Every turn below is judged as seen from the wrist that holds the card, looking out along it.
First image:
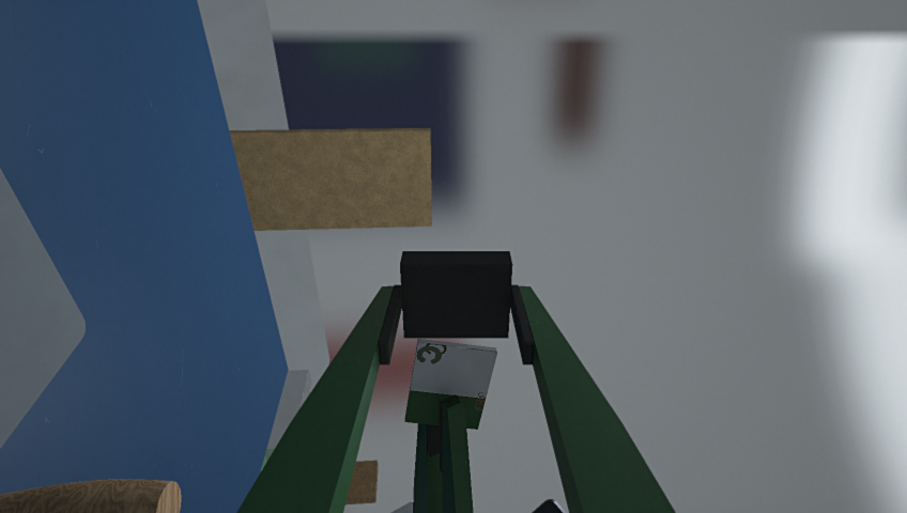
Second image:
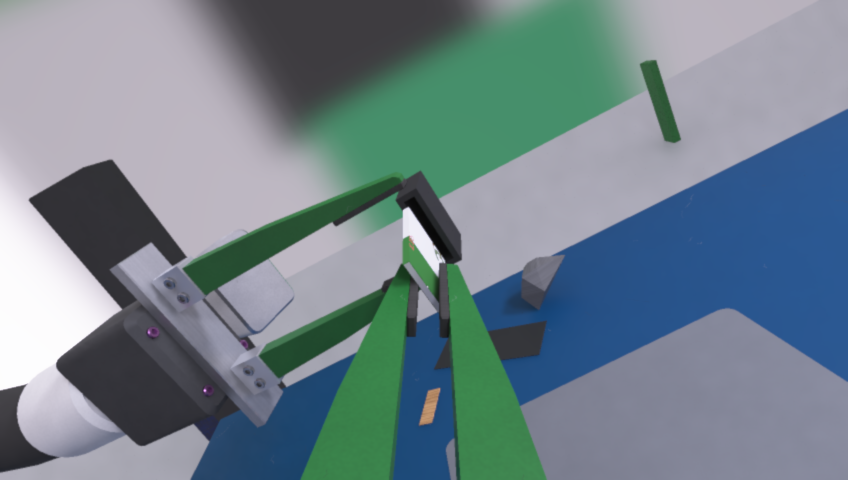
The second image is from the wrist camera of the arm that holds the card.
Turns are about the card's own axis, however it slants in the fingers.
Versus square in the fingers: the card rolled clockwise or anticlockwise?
anticlockwise
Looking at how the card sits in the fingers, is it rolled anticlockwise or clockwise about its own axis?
anticlockwise
